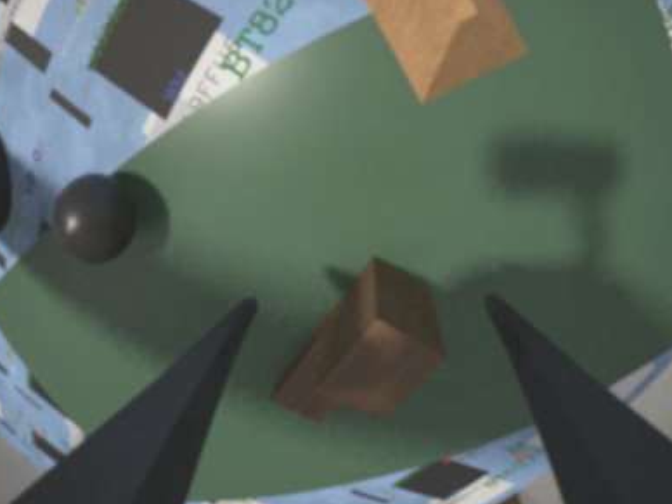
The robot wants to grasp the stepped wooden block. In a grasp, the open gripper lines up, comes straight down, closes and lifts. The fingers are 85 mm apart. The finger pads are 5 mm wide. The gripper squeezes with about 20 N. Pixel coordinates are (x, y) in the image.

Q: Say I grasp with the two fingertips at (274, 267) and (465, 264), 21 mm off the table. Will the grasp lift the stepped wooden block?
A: No
